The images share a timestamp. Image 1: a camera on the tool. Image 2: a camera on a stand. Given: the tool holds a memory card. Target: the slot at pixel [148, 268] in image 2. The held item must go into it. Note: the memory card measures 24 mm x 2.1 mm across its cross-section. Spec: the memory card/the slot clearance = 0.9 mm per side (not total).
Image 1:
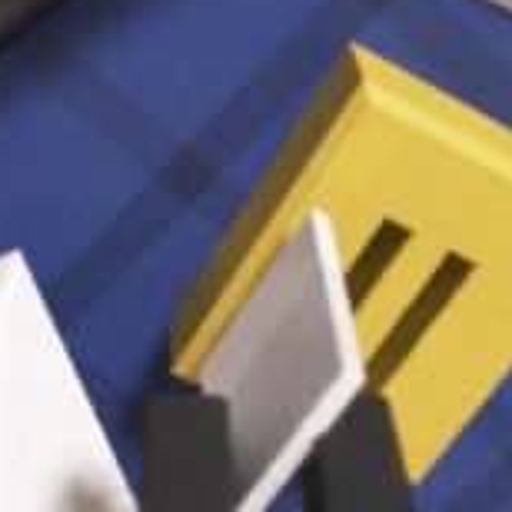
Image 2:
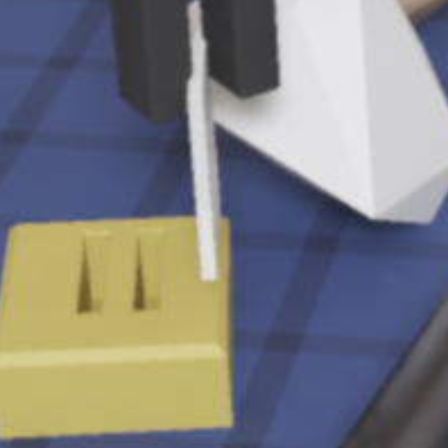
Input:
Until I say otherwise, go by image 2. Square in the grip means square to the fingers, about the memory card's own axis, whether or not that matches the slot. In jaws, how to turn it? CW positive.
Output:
-30°

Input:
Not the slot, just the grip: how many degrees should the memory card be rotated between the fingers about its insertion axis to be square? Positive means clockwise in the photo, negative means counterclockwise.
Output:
-30°

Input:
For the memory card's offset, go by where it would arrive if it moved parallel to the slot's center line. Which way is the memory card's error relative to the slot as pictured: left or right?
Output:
Right

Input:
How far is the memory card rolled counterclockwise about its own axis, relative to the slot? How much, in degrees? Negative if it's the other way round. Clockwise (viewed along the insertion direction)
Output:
-1

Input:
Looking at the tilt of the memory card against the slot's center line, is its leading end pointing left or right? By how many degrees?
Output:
0 degrees

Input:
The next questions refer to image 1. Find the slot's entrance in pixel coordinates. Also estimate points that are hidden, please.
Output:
(339, 310)

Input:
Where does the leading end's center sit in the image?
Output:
(262, 294)

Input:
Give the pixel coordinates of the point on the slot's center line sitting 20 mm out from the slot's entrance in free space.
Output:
(360, 409)

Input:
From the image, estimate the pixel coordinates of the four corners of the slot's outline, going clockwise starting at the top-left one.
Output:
(385, 218), (414, 233), (296, 395), (269, 382)

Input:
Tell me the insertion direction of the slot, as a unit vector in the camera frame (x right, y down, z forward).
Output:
[-0.01, -0.47, 0.88]

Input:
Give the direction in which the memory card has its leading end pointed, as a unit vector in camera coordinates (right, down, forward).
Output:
[-0.01, -0.47, 0.88]

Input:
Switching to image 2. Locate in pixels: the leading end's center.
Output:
(211, 242)

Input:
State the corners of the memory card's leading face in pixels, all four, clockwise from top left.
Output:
(207, 207), (219, 207), (216, 279), (203, 280)

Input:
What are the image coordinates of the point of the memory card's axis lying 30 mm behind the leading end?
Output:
(198, 74)

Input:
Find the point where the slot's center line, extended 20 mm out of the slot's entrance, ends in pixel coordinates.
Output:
(137, 159)

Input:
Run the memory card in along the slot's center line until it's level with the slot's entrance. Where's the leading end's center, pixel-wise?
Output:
(213, 264)

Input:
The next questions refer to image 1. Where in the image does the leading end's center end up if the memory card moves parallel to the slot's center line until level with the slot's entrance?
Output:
(260, 277)

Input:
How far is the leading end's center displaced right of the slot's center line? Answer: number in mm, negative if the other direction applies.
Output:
-8.5

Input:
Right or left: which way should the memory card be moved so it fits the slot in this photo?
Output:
right
